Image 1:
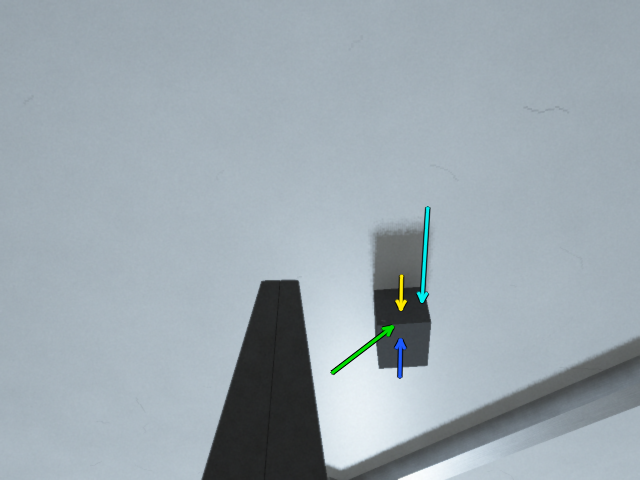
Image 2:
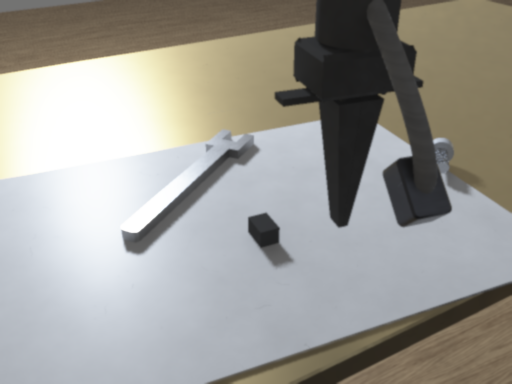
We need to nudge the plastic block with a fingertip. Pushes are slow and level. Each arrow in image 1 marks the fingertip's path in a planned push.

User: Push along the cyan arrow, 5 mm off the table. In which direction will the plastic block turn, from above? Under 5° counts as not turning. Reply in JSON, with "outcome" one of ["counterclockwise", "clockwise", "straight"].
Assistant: {"outcome": "clockwise"}
